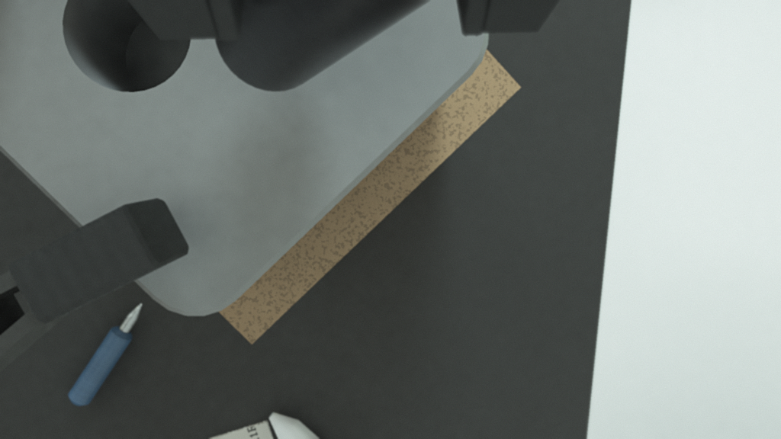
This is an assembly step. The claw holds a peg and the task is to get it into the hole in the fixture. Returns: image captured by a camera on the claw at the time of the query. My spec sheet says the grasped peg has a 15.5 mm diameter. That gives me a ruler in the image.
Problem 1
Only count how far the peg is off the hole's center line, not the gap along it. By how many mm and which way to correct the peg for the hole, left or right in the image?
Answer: 23.6 mm left
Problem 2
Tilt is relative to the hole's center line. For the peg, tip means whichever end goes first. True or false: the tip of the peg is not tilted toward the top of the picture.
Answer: True
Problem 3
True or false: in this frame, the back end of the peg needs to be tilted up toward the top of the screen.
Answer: False
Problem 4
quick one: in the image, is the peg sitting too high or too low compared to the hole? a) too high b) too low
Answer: b
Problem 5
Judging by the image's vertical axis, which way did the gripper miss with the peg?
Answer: Down
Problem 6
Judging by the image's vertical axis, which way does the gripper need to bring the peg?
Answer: Up
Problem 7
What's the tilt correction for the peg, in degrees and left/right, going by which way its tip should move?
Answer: 21° right
